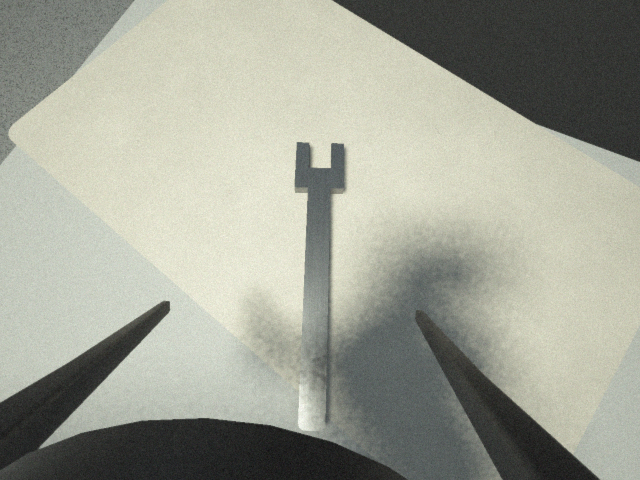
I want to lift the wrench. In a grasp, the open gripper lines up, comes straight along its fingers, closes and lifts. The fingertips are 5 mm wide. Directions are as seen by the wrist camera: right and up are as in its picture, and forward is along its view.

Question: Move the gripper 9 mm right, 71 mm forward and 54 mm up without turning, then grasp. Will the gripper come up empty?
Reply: Yes.
